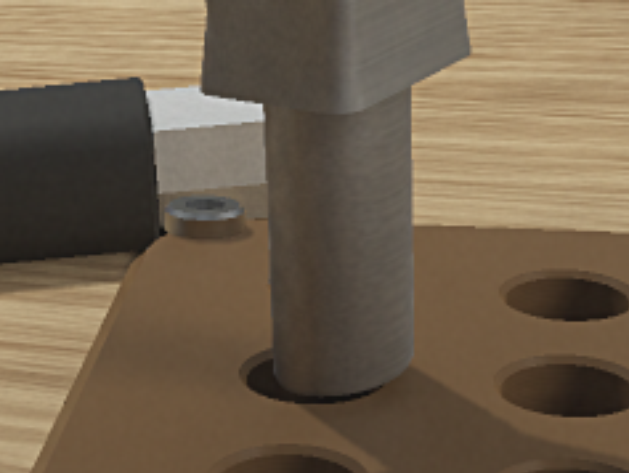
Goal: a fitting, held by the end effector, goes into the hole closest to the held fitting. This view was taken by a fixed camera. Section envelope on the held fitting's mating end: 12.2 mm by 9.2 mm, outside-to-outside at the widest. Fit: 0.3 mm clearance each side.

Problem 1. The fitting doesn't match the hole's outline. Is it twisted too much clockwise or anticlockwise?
clockwise
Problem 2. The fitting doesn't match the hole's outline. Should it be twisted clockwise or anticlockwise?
anticlockwise
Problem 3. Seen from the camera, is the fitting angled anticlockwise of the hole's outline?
No
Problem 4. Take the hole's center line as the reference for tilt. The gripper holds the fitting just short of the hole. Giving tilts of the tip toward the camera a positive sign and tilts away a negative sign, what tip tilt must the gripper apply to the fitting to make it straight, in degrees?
+4°
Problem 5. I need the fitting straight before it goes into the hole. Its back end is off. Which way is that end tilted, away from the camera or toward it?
Toward the camera.
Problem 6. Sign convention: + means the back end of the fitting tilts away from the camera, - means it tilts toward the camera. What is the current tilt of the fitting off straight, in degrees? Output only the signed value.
-4
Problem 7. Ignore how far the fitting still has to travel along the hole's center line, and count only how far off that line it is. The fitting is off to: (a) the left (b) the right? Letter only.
b
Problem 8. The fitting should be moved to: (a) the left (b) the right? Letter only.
a
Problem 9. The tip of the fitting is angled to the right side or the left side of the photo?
It is angled to the right side.
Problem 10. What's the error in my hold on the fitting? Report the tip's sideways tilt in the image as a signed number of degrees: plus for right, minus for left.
4°
